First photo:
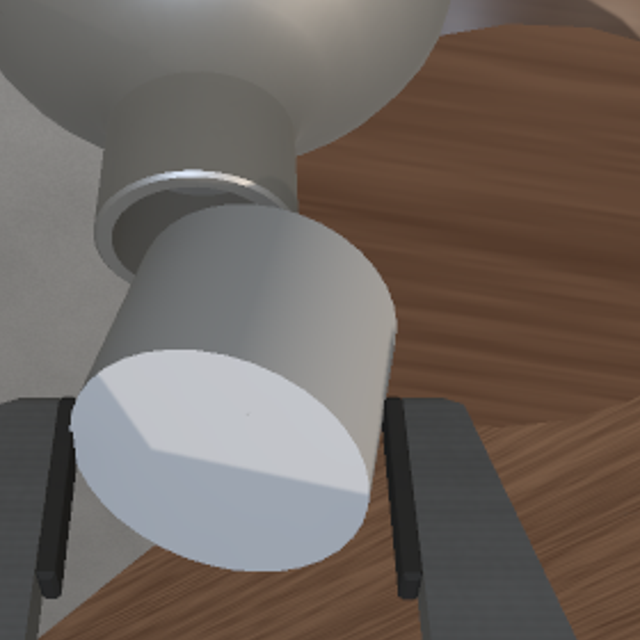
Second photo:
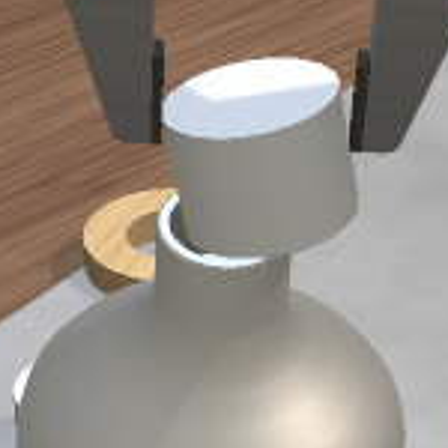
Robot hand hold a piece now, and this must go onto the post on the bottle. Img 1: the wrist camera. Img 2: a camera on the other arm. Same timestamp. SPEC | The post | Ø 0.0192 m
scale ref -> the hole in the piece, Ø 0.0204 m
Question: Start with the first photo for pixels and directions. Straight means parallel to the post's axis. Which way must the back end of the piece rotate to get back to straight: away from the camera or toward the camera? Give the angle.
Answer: Away from the camera, 12°
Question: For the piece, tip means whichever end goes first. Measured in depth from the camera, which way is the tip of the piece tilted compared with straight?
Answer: Away from the camera
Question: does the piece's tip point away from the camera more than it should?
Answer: yes
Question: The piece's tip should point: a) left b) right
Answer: a
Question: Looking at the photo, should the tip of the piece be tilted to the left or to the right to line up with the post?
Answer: To the left.
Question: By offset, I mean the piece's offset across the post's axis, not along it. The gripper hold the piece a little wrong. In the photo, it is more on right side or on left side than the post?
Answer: Right side
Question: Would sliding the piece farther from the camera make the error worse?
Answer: Yes
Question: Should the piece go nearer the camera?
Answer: Yes
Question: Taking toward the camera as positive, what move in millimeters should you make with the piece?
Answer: 3.5 mm
